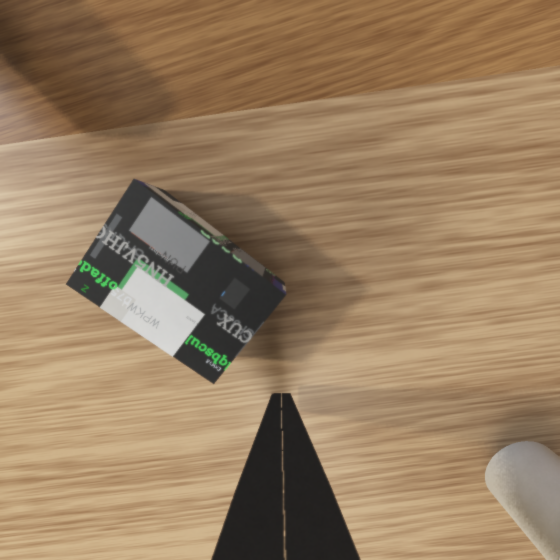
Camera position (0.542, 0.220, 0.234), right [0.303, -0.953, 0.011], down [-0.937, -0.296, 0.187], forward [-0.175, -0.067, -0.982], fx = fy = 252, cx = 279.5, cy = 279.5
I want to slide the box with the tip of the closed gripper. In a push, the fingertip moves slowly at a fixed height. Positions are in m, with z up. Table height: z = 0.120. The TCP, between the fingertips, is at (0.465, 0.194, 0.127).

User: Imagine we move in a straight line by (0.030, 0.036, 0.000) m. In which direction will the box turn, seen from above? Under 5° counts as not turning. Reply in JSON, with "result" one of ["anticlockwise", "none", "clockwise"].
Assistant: {"result": "none"}

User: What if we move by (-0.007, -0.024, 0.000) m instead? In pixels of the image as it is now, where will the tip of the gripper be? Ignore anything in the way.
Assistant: (323, 429)

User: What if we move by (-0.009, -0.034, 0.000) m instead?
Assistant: (341, 438)

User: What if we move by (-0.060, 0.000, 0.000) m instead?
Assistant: (246, 502)

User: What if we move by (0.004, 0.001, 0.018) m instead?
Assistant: (282, 424)
